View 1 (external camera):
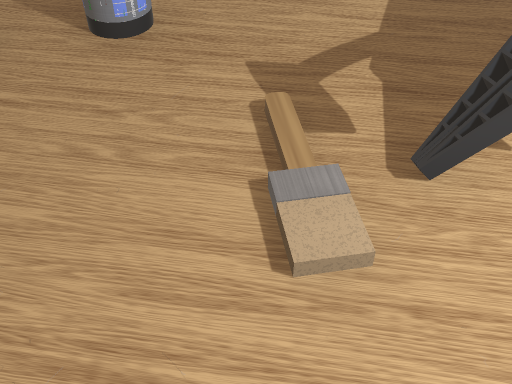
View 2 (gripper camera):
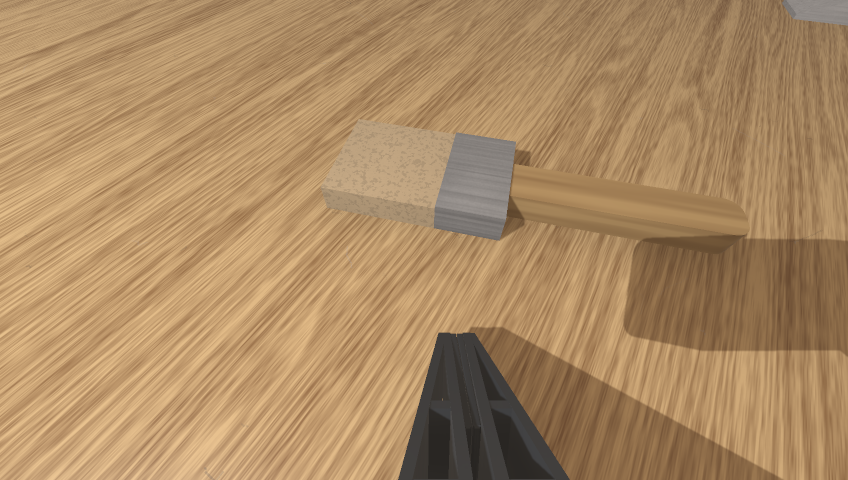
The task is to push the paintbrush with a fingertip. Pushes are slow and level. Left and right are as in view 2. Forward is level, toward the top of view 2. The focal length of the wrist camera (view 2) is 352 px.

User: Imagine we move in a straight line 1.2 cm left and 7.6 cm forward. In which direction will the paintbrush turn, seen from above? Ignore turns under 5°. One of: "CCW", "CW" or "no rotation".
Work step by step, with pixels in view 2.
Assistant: The push goes from [455, 358] to [416, 173].
In view 2, it goes mostly up.
The center of mass is at [493, 186].
The push's line passes left of the center of mass.
Pushing up, left of the center of mass, turns it clockwise.
Answer: CW
